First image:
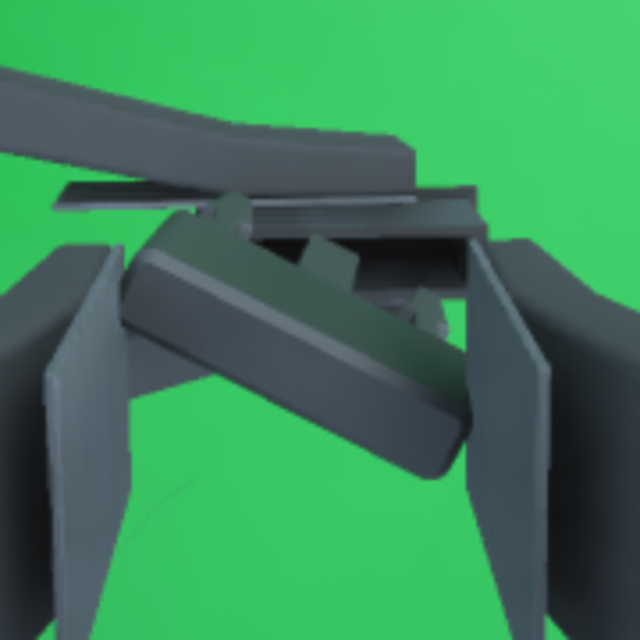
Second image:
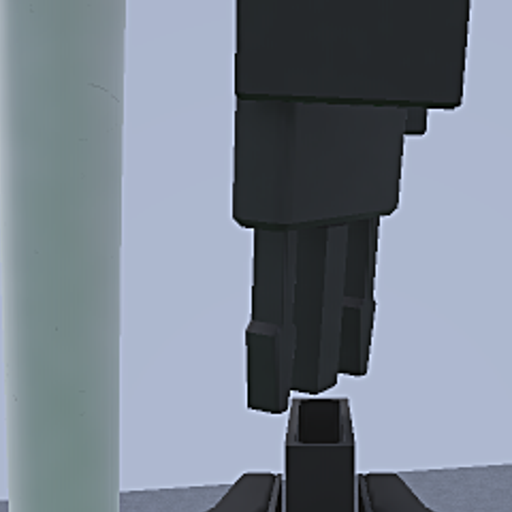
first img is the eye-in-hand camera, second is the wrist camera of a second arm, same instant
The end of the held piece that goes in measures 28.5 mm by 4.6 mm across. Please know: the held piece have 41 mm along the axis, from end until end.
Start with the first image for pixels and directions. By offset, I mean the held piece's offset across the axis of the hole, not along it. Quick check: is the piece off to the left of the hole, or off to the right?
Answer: It's off to the left.
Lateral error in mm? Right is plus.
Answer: -2 mm
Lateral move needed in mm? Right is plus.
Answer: 2 mm
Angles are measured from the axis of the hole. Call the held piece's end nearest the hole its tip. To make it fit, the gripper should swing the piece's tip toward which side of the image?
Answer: Left
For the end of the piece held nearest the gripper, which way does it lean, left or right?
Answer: left
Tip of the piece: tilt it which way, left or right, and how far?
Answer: 6° to the left
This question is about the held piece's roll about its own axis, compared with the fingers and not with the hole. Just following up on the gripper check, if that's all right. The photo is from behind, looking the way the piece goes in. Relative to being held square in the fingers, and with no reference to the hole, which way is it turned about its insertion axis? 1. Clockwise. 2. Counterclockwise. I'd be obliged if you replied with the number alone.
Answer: 1
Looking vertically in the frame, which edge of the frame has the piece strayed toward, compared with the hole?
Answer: The top edge
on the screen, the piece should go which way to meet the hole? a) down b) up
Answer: a
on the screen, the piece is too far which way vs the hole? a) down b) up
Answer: b
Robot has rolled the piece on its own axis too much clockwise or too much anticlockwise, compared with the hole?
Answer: clockwise
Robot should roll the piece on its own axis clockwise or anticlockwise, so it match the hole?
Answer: anticlockwise
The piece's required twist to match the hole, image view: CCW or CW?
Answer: CCW
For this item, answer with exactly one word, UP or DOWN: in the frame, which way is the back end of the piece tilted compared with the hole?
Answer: DOWN
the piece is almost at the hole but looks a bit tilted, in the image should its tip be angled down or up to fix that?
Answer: its tip should be angled down.
